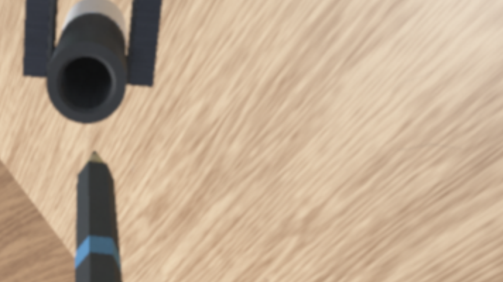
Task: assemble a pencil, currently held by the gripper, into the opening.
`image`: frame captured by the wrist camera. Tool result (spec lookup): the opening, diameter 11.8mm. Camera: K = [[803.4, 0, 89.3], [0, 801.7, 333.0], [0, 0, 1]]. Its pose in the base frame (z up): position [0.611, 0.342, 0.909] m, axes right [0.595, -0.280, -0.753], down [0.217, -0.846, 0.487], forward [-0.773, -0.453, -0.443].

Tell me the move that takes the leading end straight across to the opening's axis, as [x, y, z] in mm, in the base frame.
[1.2, 12.7, -0.7]

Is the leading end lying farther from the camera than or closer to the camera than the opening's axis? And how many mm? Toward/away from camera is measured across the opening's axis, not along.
farther, 12.1 mm

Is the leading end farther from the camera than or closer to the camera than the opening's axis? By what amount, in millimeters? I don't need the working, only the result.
farther, 12.1 mm

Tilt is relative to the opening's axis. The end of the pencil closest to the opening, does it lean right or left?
It leans left.

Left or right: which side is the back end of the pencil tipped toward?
Right

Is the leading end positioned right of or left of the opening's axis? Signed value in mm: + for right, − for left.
+3.8

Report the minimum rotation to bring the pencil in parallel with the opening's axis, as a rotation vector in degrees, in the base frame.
[-2, -2, 2]

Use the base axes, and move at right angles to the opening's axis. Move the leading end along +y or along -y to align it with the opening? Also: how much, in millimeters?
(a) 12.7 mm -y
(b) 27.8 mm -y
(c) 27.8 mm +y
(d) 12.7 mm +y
d

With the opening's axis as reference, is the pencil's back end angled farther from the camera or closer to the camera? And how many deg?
farther, 1.9°

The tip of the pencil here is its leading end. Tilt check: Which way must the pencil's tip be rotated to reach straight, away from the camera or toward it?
The tip must be rotated 1.9° away from the camera.
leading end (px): [94, 152]
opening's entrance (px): [86, 84]
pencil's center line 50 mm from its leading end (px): [98, 255]
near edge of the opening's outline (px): [89, 57]
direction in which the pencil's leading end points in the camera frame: [-0.01, -0.54, 0.84]
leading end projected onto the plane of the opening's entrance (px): [96, 138]
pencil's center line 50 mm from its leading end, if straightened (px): [85, 245]
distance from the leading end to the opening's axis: 12.7 mm
